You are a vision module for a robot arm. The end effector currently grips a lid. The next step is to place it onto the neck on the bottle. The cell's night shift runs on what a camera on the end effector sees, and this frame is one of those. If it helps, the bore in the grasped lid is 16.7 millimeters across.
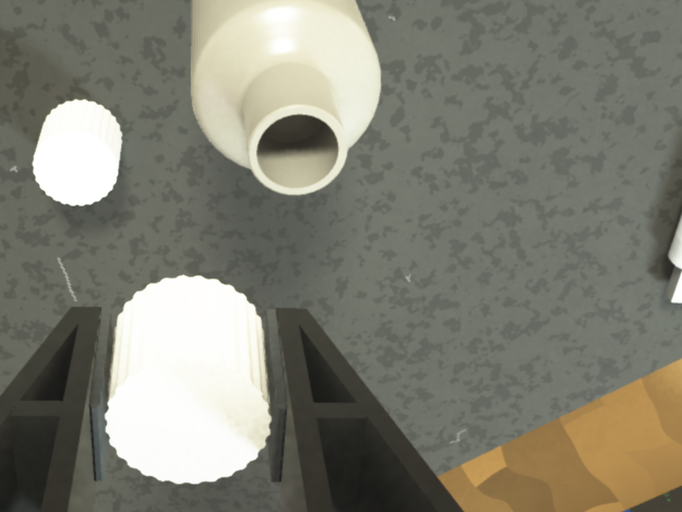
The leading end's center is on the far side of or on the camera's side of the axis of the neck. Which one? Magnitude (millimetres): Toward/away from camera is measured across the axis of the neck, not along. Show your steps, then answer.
Leading end at (189, 337), neck at (297, 152)
Gap along the axis ≈ 25.4 mm
Pushed straight on, it lands at (189, 240)
Its miss has a component of 78.4 px away from the camera
Scale that way ≈ 5.7 px/mm
Offset = 78.4 / 5.7 = 13.8 mm
So: far side, 13.8 mm
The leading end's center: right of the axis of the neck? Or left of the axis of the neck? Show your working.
Leading end at (189, 337), neck at (297, 152)
Gap along the axis ≈ 25.4 mm
Pushed straight on, it lands at (189, 240)
Its miss has a component of 114.5 px left
Scale that way ≈ 6.53 px/mm
Offset = 114.5 / 6.53 = 17.5 mm
So: left
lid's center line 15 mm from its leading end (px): (188, 410)
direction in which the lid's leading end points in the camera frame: [0.00, -0.56, 0.83]
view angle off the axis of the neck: 27°
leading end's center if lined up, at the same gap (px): (314, 242)
